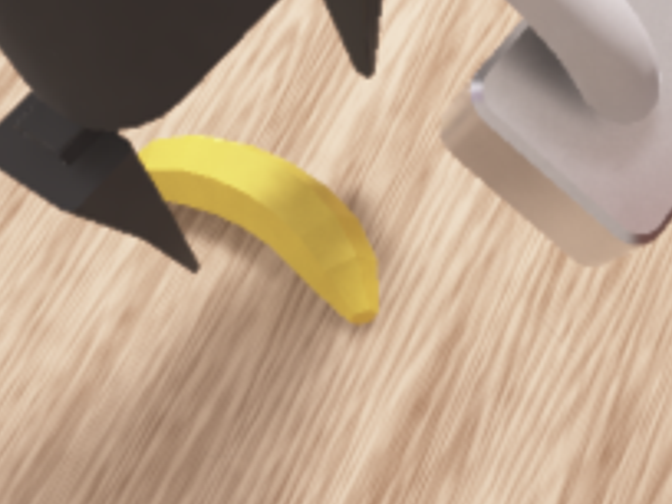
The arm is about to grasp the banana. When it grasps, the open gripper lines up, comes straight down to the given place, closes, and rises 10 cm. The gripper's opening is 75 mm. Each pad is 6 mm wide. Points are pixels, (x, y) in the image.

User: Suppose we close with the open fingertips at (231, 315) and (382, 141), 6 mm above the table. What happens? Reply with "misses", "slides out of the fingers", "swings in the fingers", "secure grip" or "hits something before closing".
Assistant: secure grip
